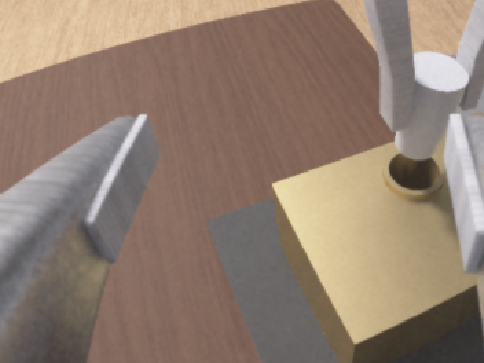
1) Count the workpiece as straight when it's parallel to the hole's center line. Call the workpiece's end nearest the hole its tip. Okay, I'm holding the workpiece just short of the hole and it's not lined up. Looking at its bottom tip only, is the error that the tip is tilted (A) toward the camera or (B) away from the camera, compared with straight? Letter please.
A
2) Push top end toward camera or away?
toward
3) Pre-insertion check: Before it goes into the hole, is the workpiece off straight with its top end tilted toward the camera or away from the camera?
Its top end is tilted 3° away from the camera.
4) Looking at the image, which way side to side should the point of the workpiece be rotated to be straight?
Right
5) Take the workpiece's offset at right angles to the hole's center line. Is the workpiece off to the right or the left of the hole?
It's off to the left.
